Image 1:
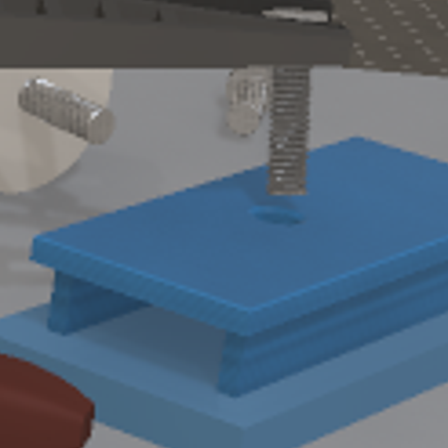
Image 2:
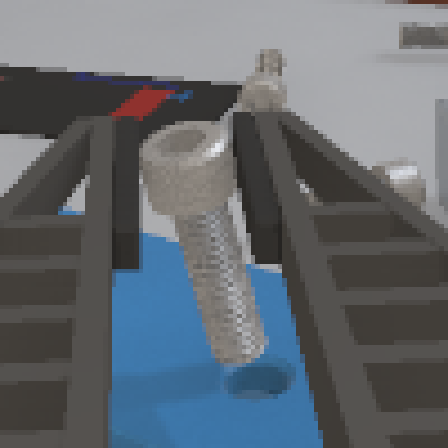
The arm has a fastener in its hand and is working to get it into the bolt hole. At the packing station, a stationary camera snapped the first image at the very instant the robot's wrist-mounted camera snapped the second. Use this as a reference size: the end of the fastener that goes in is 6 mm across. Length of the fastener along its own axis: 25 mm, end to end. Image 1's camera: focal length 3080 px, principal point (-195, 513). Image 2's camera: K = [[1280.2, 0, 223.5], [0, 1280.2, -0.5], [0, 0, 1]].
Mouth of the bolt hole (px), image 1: (277, 215)
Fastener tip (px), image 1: (286, 193)
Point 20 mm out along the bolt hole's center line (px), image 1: (300, 78)
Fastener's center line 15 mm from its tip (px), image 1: (291, 86)
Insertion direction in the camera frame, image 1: [-0.10, 0.91, 0.40]
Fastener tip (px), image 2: (239, 348)
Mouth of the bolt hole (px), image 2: (256, 376)
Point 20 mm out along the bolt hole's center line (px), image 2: (245, 203)
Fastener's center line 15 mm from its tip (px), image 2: (206, 230)
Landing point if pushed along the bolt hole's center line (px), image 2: (241, 372)
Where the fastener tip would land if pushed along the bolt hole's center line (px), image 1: (282, 212)
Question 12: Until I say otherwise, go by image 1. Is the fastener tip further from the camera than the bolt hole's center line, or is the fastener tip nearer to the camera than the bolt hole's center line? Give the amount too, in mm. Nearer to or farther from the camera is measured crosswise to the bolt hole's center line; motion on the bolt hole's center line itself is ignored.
Further, 1.7 mm
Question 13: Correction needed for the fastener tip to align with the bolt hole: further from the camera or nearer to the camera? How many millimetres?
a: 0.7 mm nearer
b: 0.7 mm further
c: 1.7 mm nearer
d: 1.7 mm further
c
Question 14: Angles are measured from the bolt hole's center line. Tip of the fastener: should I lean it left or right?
Left.
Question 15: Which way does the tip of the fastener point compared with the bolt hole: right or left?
Right
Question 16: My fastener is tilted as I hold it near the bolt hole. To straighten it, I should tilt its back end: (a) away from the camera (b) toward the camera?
b
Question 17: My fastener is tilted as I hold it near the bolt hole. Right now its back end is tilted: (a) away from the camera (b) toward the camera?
a
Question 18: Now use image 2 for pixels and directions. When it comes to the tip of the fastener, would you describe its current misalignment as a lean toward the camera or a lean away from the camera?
Away
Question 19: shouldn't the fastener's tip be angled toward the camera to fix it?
yes
